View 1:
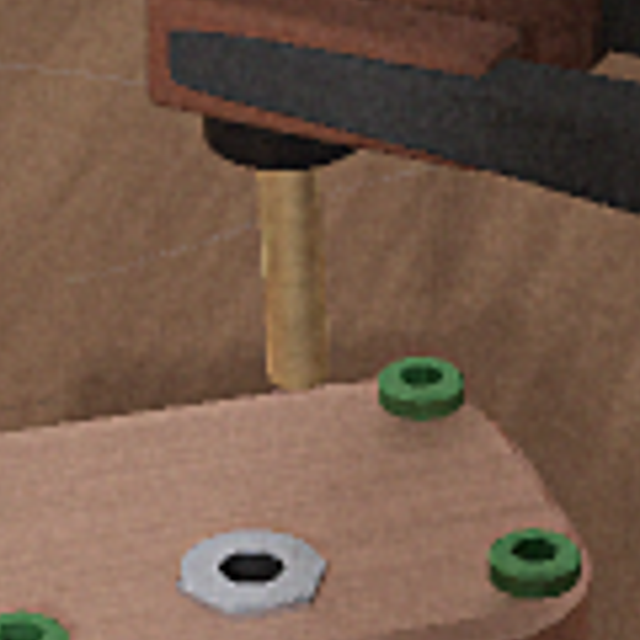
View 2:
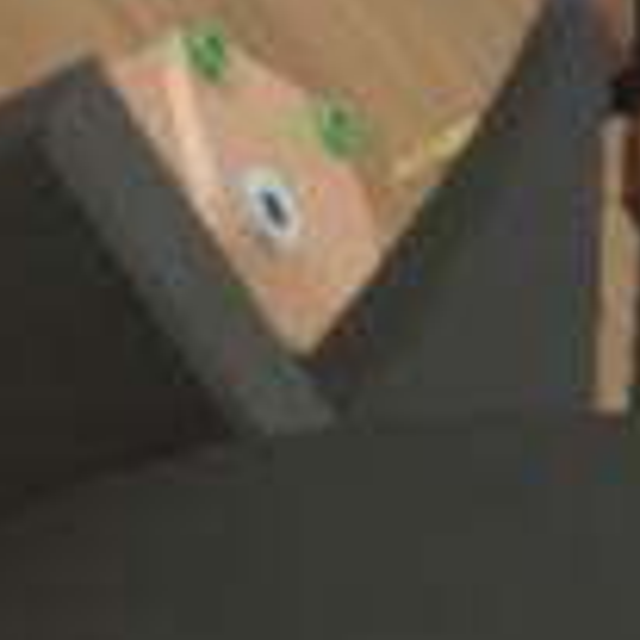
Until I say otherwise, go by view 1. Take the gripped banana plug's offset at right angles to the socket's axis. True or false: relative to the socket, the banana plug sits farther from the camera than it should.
True
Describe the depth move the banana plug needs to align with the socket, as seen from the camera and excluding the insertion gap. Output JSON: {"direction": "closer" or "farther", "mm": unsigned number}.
{"direction": "closer", "mm": 2}
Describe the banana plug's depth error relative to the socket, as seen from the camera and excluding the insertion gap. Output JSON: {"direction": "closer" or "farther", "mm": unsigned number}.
{"direction": "farther", "mm": 2}
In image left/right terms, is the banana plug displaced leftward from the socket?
No
